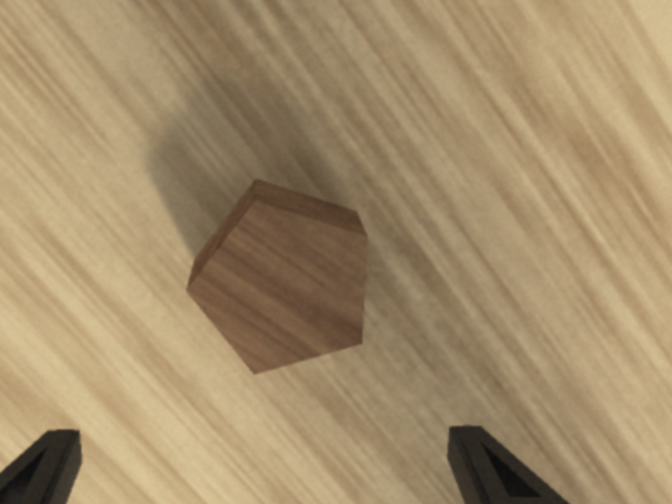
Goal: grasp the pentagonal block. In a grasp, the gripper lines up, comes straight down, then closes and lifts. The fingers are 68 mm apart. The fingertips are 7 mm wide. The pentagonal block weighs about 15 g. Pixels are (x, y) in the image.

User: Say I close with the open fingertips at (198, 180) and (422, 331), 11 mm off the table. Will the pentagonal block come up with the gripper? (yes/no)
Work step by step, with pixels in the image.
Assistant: Way in: clear.
The fingers overlap it by 9 mm from their tips.
Width at the pads: 37 mm
Once gripped, the pads press on it about 20° from head-on.
Weight: about 15 g
Center of mass: (284, 275), 8 mm horizontally from the middle of where it's gripped
The pads can hold that.
Answer: yes
